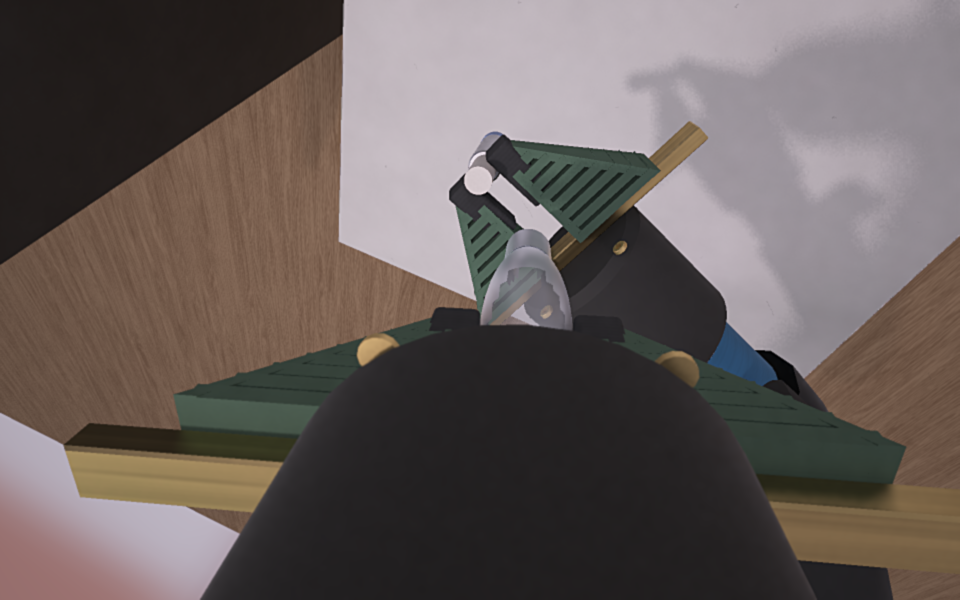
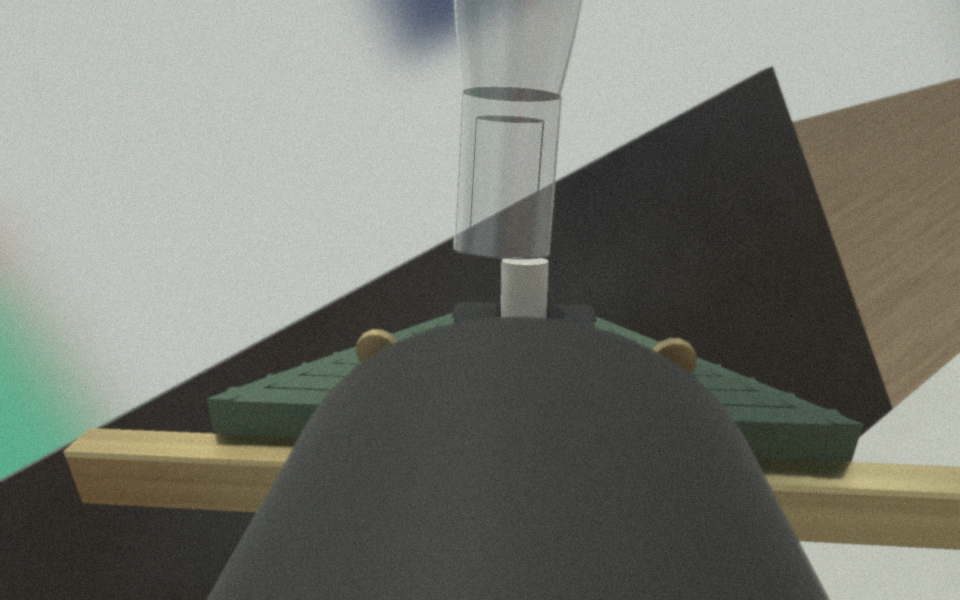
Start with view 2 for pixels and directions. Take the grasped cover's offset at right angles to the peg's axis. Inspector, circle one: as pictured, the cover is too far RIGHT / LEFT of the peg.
Left
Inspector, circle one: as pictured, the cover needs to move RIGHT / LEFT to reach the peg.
Right
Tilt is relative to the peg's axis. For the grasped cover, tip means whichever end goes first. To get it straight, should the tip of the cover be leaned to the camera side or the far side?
Lean it 2.0° to the far side.
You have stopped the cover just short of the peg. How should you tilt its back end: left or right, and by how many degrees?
Left, 2.8°
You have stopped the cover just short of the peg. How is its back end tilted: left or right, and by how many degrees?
Right, 2.8°
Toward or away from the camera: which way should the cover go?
Away from the camera
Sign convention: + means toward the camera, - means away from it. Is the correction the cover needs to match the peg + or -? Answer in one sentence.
The correction is -.
